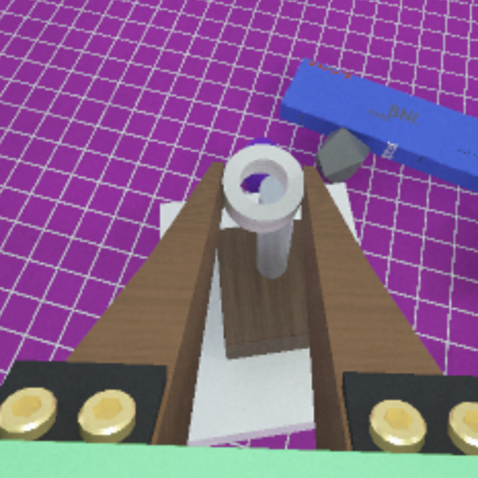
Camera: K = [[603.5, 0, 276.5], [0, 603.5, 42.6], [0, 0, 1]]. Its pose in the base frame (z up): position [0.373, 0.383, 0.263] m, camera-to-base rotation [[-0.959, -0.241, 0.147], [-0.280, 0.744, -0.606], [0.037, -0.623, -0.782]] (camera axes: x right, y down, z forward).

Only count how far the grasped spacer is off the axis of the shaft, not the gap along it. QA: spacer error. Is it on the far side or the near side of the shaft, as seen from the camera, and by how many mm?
Near side, 10.7 mm
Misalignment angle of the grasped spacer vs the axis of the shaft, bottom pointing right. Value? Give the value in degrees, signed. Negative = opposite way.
-4
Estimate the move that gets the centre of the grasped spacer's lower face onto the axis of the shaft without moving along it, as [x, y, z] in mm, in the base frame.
[-1.8, -11.4, 0.0]
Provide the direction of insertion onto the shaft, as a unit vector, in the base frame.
[0.00, 0.00, -1.00]
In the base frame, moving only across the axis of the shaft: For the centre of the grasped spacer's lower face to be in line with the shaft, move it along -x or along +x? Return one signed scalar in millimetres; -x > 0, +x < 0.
+1.8
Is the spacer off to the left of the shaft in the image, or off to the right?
It's off to the left.
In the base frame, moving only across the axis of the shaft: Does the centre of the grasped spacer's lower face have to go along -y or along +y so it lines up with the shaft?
-y
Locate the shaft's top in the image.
[278, 191]
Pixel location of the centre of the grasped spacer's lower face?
[261, 194]
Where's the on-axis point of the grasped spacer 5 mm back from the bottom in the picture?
[263, 185]
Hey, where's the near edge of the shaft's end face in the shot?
[277, 209]
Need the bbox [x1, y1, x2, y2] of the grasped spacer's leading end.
[221, 158, 300, 233]
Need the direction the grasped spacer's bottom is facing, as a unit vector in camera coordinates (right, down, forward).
[-0.11, 0.62, 0.78]
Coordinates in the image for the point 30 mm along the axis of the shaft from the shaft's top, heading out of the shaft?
[283, 137]
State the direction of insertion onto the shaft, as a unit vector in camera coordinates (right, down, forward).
[-0.04, 0.62, 0.78]
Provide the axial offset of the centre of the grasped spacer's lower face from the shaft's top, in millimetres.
20.7 mm
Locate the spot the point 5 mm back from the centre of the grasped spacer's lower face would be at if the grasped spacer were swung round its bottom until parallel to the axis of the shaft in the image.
[261, 185]
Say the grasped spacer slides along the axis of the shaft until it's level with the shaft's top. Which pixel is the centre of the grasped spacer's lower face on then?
[260, 227]
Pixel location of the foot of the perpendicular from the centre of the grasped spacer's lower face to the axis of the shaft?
[281, 155]
